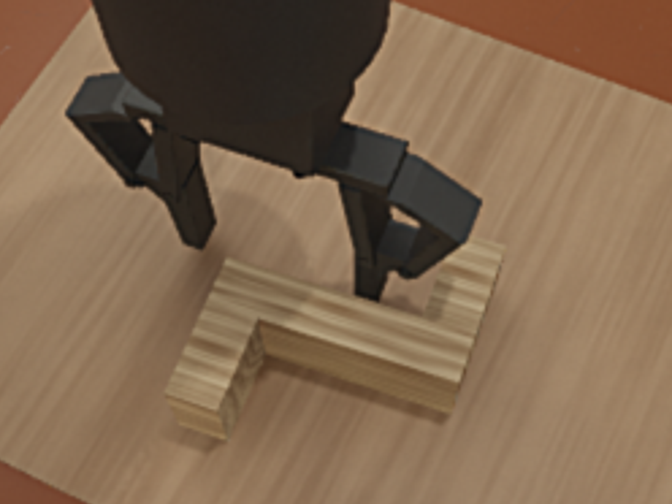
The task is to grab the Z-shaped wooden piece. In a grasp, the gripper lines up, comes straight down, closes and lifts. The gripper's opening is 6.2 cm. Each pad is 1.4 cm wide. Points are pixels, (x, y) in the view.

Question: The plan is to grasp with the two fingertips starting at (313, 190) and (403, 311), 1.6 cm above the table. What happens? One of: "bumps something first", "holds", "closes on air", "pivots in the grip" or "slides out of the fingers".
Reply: bumps something first
